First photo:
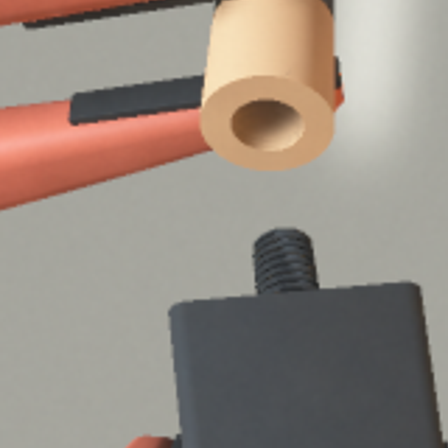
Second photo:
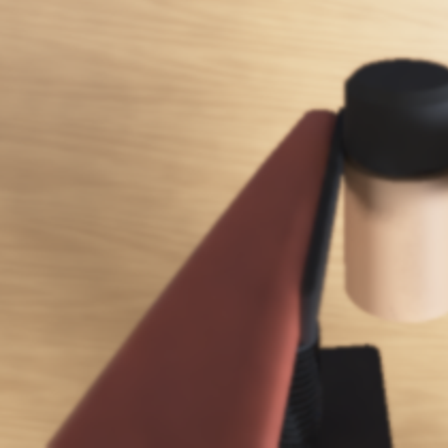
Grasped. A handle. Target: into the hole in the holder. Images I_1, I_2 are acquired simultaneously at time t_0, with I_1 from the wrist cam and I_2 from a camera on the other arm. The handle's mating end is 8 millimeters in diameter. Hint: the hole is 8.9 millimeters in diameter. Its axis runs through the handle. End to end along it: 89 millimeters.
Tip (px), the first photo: (282, 245)
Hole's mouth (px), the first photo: (267, 125)
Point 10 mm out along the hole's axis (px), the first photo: (263, 187)
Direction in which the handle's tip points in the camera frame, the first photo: [-0.10, -0.74, 0.67]
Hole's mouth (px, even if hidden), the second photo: (404, 281)
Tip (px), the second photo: (292, 326)
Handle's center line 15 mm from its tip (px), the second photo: (293, 418)
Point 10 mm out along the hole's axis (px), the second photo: (404, 352)
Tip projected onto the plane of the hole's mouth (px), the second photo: (291, 280)
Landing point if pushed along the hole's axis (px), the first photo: (283, 206)
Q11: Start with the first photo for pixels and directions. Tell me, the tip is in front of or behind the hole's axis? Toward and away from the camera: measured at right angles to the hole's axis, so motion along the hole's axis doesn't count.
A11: Behind
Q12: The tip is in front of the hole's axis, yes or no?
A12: No
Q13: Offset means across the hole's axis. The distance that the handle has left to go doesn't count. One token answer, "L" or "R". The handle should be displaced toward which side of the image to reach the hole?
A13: L
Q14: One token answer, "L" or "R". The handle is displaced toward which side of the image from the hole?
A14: R
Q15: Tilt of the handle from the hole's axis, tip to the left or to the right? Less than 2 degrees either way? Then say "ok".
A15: Left
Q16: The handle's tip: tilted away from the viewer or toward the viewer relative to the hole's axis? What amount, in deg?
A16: Away, 1 degree
